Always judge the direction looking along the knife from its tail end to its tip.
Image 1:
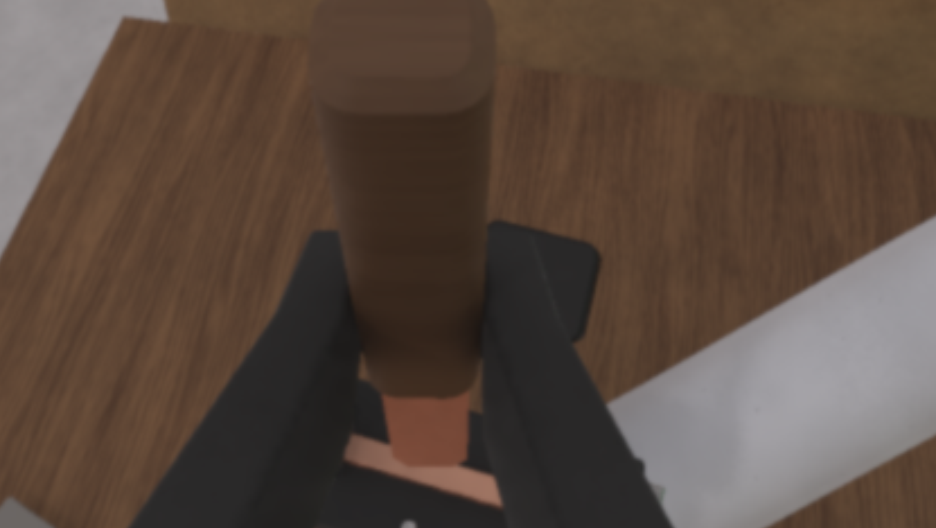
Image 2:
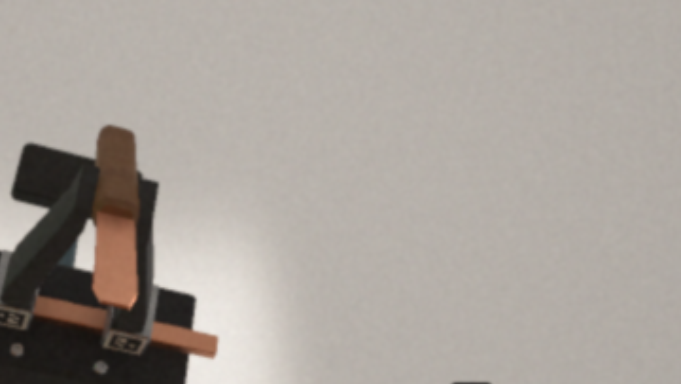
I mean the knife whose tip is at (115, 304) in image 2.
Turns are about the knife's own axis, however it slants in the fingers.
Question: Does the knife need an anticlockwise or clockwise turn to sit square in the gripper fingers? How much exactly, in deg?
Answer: 0°
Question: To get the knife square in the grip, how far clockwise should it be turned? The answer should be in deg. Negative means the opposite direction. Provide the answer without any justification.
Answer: 0
